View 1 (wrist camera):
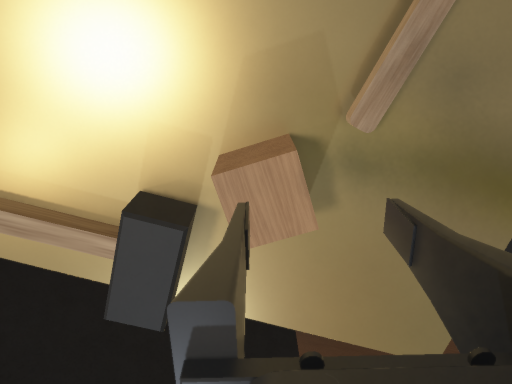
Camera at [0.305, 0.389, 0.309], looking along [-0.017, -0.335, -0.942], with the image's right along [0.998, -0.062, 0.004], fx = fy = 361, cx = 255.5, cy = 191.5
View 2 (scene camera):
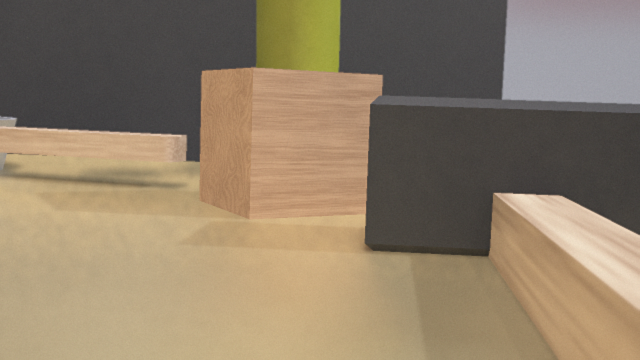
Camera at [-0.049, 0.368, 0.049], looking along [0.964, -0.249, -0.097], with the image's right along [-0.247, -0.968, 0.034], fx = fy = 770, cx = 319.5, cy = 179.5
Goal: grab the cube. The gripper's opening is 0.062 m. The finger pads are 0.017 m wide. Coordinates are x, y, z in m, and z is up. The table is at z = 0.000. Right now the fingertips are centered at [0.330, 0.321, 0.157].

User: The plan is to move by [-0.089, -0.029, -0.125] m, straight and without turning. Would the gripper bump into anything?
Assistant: Yes

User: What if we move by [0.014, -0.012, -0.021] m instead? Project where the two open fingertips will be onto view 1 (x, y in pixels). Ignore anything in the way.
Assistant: [278, 222] and [396, 219]

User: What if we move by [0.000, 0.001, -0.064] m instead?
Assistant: [250, 175] and [349, 172]
